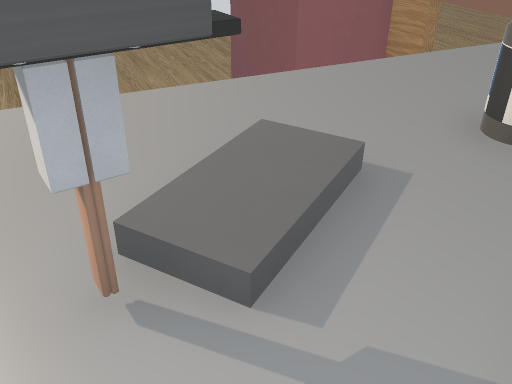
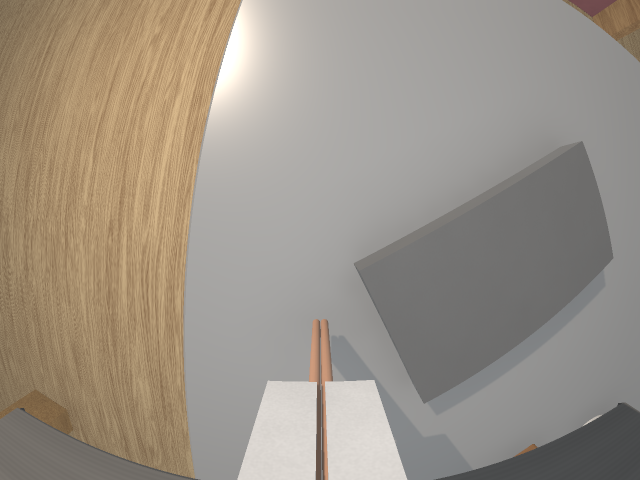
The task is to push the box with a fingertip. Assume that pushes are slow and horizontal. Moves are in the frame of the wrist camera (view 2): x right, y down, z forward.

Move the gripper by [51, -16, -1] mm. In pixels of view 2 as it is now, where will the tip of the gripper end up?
[428, 298]

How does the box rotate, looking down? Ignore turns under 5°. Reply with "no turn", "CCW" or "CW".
no turn
